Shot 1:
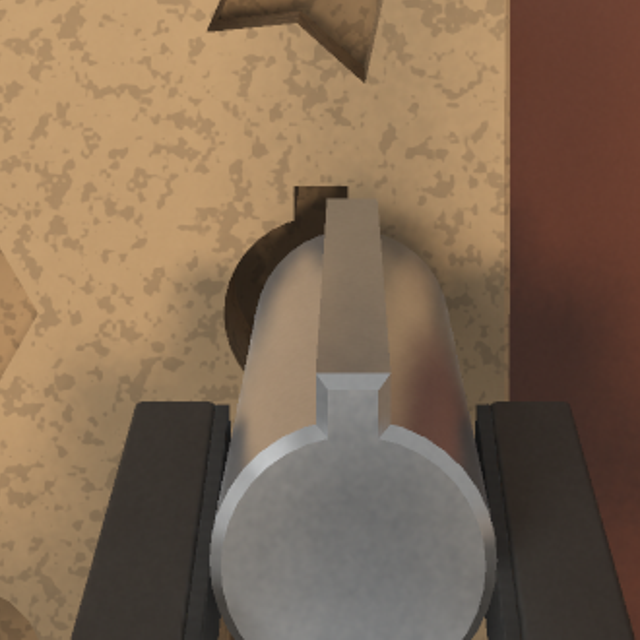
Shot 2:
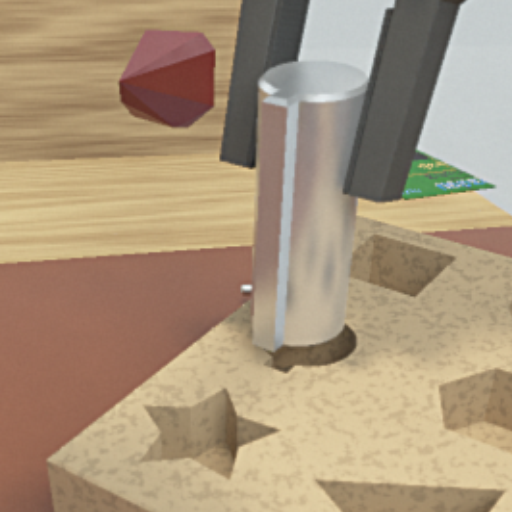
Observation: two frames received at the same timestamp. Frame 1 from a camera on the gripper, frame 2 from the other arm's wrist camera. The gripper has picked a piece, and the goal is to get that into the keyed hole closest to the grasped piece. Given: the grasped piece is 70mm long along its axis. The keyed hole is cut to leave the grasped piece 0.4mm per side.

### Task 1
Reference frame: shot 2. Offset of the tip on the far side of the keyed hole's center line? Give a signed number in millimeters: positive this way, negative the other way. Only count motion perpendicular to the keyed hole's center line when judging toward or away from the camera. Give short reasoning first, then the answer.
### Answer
Shot 2: tip at [296, 323], keyed hole at [308, 339]
Shot 1: tip at [352, 323], keyed hole at [321, 313]
Let g be the gap along the axis, d the offset away from shot 2's camera, and s the offset to the right in shot 2
s ≈ -3.8 mm
In shot 2 it looks 4.4 mm out along the axis: 0.84 g + 0.54 d = 4.4
In shot 1 it looks 1.0 mm out along the axis: 0.29 g + 0.8 d + 0.53 s = 1.0
Solving: g = 3.7 mm, d = 2.4 mm
So: 2.4
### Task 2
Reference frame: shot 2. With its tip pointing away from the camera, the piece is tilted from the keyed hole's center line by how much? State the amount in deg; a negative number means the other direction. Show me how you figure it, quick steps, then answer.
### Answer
Tip at [296, 323]
50 mm back along its center line: [309, 158]
If it were straight, that would be at [307, 159]
The difference has a component of 1.6 px away from the camera
At about 1.59 px/mm, that's 1.6 / 1.59 = 1.0 mm
Its tail end leans asin(1.0 / 50) = 1° that way, so its tip points toward the camera
So: -1
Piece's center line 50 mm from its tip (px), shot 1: [352, 473]
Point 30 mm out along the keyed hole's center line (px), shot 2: [315, 246]
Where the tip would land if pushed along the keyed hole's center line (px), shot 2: [296, 334]
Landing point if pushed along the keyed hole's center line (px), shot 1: [352, 315]
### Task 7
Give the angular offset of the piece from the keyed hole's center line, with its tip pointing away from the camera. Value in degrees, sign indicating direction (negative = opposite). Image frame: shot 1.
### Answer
-1
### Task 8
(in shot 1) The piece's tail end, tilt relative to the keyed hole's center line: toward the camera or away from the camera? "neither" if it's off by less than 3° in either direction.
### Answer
neither
